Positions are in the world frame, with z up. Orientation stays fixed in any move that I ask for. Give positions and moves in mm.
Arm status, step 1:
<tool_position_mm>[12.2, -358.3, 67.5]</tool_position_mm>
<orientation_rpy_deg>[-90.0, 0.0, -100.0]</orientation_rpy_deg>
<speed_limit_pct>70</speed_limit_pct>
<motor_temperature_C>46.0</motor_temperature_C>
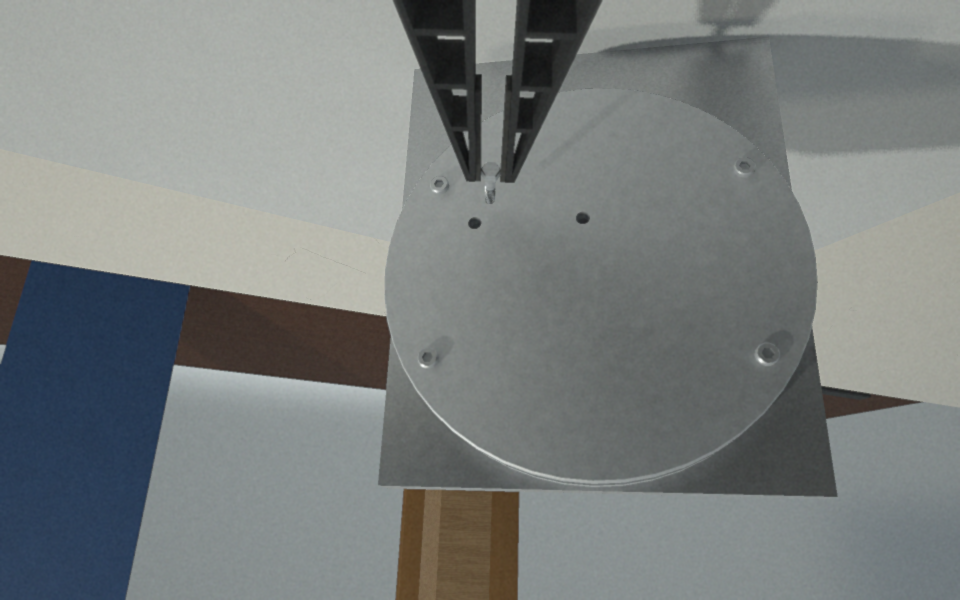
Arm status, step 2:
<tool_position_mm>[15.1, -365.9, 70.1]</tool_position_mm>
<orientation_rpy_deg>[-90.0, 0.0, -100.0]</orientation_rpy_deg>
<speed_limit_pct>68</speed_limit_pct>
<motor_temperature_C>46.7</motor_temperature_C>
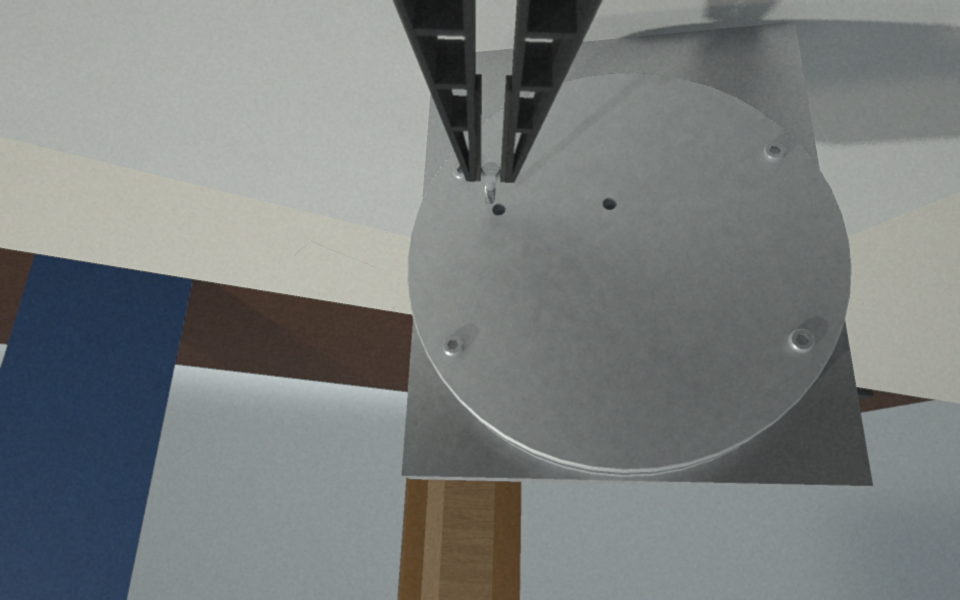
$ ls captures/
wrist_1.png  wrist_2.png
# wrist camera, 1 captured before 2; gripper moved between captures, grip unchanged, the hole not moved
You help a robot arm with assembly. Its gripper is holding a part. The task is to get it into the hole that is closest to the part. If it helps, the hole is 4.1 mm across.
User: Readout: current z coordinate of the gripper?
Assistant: 70.1 mm
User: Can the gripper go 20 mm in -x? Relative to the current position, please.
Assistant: [-20.0, 0.0, 0.0]
